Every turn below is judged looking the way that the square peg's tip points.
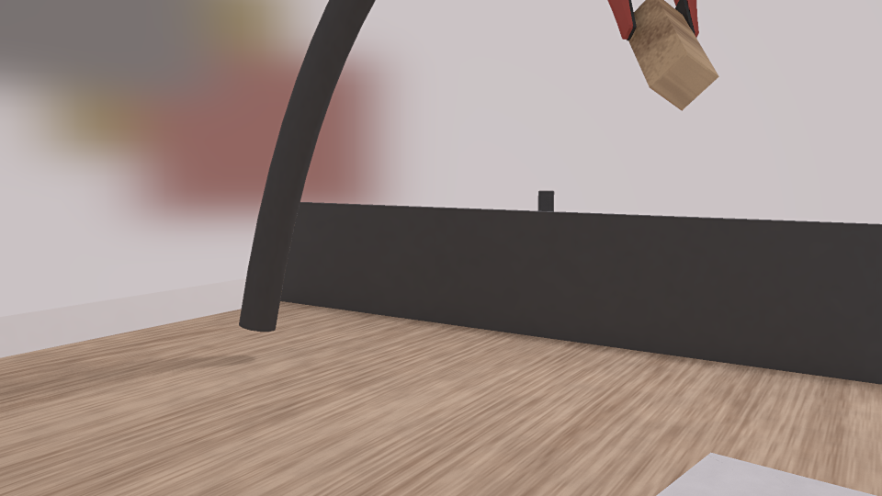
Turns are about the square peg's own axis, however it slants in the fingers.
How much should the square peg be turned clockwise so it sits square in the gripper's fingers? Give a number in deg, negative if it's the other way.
28
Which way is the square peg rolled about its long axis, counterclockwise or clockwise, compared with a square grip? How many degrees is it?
28 degrees counterclockwise
